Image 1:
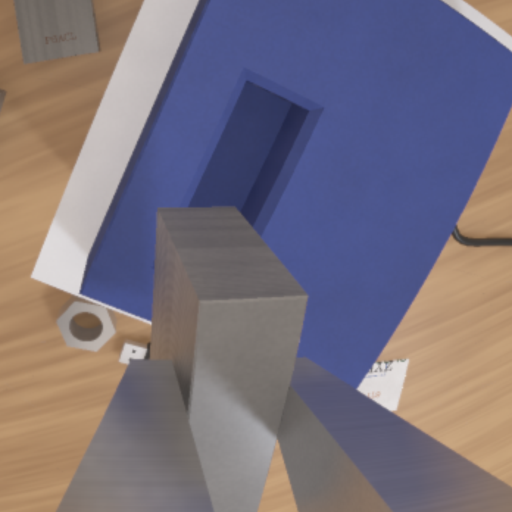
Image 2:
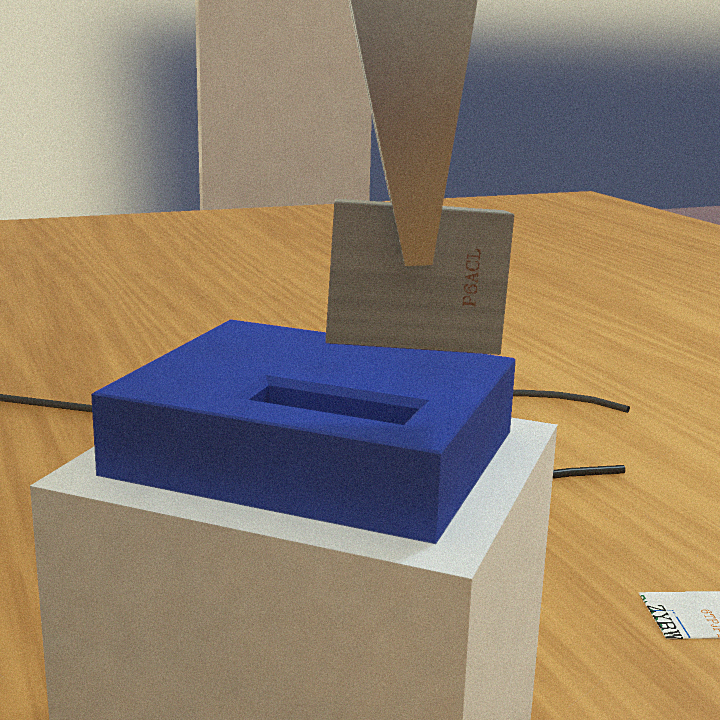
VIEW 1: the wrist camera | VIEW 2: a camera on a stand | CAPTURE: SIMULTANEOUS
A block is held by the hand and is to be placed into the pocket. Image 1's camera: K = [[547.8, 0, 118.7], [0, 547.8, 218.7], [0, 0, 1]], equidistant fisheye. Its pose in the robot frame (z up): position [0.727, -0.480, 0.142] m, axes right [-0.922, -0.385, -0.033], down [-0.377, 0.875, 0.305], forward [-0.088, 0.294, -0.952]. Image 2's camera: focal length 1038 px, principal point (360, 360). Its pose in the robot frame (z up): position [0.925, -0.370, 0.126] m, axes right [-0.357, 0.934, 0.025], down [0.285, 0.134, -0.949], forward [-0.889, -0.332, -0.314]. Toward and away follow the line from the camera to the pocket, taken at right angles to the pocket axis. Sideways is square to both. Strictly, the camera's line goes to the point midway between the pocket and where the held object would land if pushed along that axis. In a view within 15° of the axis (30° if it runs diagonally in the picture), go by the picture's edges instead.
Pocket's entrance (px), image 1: (237, 188)
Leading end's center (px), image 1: (188, 311)
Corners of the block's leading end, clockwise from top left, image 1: (157, 207), (234, 206), (212, 394), (147, 399)
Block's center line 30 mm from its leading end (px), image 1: (229, 417)
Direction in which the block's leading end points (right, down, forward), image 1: [-0.09, -0.35, 0.93]
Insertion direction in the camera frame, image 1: [0.03, -0.30, 0.95]
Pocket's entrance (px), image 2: (331, 398)
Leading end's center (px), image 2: (411, 344)
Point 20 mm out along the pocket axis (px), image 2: (332, 322)
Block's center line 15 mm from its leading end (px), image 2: (416, 281)
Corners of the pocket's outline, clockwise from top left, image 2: (243, 395), (268, 378), (419, 401), (400, 421)
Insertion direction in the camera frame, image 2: [-0.02, 0.95, 0.31]
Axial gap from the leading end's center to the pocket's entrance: 18.2 mm
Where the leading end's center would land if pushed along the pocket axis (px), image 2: (408, 415)
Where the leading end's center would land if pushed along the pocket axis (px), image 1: (181, 272)
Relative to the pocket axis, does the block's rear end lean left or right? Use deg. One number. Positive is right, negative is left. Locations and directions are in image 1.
5
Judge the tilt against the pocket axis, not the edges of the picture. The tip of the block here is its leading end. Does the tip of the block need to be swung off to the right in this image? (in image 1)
Yes.
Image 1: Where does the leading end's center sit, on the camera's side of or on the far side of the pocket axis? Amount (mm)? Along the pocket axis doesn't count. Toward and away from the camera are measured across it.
Far side, 13.1 mm
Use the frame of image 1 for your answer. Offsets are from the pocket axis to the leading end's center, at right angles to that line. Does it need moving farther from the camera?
No.
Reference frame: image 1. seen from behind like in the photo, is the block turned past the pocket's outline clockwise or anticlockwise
anticlockwise
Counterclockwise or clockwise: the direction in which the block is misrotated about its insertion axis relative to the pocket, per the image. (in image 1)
counterclockwise
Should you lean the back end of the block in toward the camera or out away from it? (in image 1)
toward
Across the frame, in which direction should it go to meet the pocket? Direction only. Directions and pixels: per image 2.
left
